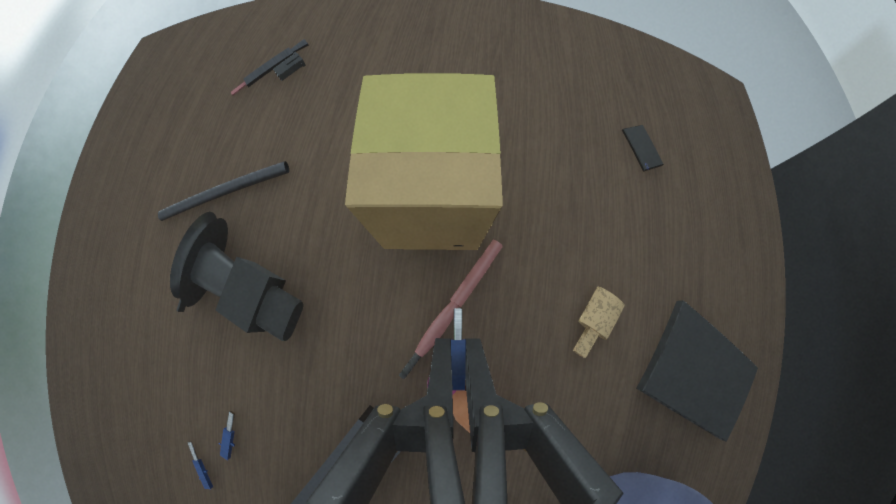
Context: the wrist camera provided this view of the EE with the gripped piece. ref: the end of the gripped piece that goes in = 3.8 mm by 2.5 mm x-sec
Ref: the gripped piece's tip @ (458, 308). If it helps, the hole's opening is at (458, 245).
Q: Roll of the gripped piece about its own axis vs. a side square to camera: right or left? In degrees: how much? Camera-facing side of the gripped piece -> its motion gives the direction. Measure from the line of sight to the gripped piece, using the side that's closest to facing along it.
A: Hard to tell from this view: somewhere between 39.0° left and 11.0° right. A closer look or another angle would help.

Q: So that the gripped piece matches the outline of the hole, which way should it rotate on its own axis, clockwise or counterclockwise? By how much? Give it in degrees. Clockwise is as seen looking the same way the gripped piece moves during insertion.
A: Unclear from this view: probably between 7.0° clockwise and 43.0° counterclockwise. A closer look or another angle would help.

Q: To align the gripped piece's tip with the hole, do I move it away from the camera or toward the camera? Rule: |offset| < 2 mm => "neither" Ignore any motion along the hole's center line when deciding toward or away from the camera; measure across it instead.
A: neither

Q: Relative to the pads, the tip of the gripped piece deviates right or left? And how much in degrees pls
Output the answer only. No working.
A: 0.0°

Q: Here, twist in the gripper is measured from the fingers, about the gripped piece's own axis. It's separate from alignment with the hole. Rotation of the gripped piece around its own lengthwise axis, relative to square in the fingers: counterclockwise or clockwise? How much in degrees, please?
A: Unclear from this view: somewhere between 22.0° clockwise and 28.0° counterclockwise. A closer look or another angle would help.
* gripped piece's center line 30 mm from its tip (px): (457, 381)
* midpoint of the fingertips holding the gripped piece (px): (457, 351)
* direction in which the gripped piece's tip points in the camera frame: [0.01, -0.98, 0.19]
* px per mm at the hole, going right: 2.4
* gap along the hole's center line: 26 mm
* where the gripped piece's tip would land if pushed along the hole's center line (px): (458, 245)
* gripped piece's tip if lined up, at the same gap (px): (458, 308)
